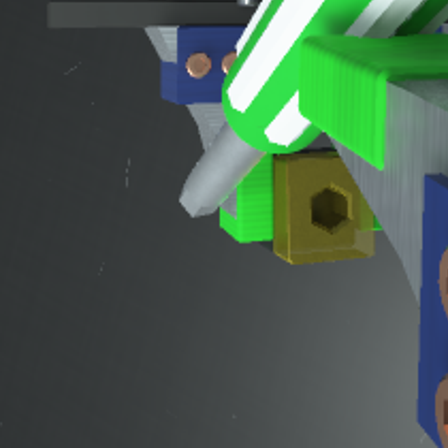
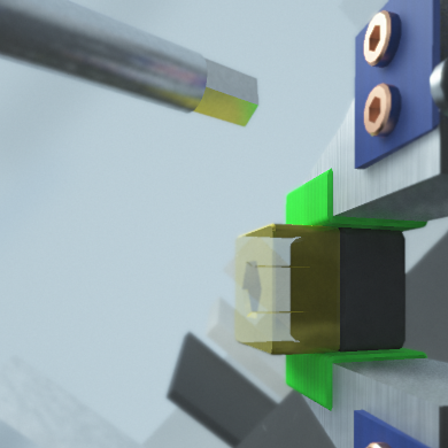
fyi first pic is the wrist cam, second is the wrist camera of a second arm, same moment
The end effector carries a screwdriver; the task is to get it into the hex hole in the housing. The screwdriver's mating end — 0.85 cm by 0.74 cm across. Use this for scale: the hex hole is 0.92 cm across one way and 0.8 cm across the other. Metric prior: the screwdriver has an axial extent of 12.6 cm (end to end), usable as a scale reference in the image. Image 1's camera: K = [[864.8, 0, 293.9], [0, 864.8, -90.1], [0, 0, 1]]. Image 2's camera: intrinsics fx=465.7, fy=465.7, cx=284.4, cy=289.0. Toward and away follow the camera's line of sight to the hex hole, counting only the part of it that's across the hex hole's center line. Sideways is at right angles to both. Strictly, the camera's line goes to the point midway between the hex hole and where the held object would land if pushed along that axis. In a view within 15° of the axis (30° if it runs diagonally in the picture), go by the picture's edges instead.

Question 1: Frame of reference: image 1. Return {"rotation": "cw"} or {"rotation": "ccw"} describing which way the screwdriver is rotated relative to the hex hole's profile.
{"rotation": "cw"}
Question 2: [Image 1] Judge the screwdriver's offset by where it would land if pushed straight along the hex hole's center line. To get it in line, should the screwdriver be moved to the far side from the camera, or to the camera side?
To the far side from the camera, 28.9 mm.
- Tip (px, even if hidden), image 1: (198, 197)
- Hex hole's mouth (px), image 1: (331, 208)
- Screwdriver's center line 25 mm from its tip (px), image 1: (225, 163)
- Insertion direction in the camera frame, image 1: [-0.32, 0.19, 0.93]
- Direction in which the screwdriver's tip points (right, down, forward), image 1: [-0.28, 0.52, 0.81]
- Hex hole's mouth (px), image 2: (251, 289)
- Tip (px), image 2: (246, 102)
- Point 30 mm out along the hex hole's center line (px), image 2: (56, 288)
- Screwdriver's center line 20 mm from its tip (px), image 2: (124, 60)
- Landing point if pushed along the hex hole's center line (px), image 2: (260, 104)
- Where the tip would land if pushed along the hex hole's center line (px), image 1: (196, 196)
